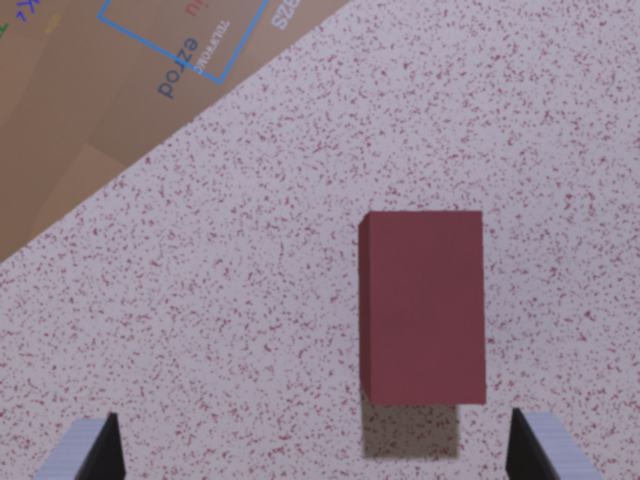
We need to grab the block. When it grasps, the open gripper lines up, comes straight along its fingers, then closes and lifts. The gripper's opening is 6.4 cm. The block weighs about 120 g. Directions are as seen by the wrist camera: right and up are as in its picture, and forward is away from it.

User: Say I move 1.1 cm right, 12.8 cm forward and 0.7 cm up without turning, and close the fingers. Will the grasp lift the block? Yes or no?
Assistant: No

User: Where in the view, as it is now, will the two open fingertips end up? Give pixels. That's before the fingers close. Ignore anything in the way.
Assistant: (261, 310) and (433, 308)
